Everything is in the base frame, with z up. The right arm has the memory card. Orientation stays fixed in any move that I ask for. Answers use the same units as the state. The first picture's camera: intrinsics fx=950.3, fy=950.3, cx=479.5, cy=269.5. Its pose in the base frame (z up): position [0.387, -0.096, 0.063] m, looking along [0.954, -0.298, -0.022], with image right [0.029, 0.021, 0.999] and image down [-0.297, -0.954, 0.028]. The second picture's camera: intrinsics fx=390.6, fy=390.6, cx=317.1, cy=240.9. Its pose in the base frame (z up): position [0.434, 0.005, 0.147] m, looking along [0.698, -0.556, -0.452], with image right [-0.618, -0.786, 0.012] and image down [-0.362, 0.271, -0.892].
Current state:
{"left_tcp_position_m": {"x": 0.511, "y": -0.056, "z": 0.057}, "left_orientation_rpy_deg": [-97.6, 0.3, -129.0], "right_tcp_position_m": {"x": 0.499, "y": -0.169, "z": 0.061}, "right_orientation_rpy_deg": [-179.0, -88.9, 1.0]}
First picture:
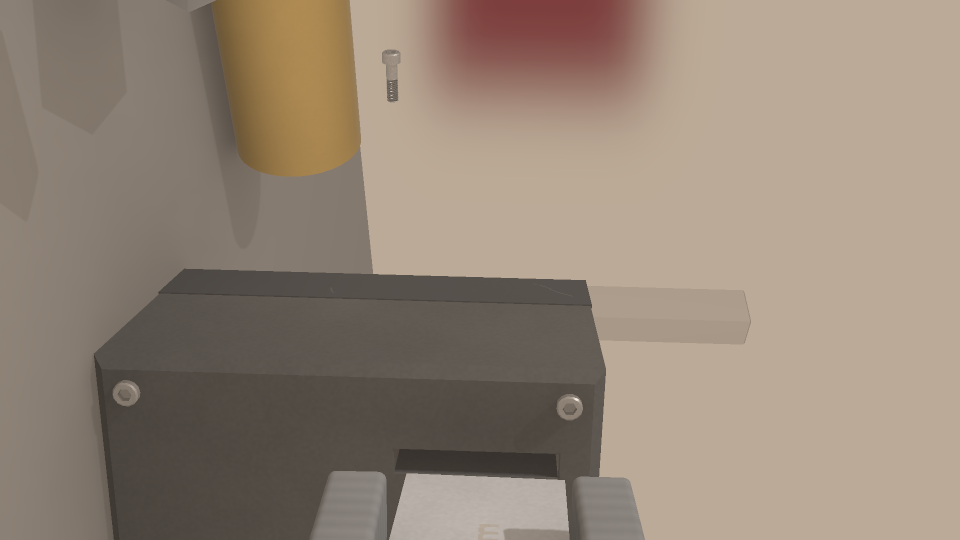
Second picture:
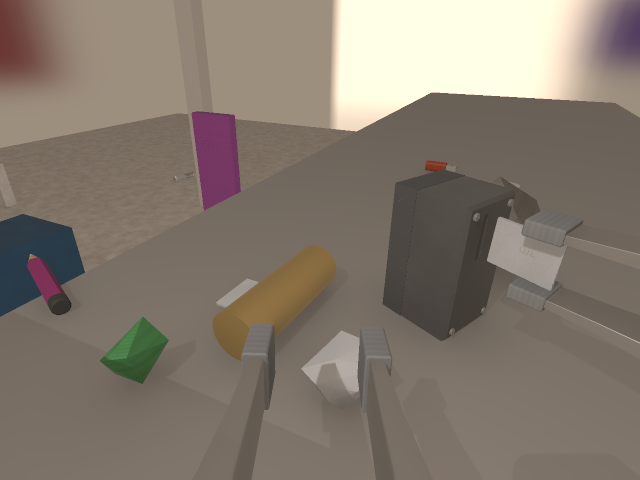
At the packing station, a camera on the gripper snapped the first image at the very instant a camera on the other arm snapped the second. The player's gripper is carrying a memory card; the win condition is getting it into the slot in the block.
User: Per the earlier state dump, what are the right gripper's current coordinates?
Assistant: {"x": 0.499, "y": -0.169, "z": 0.061}
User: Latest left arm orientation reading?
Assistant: [-97.6, 0.3, -129.0]
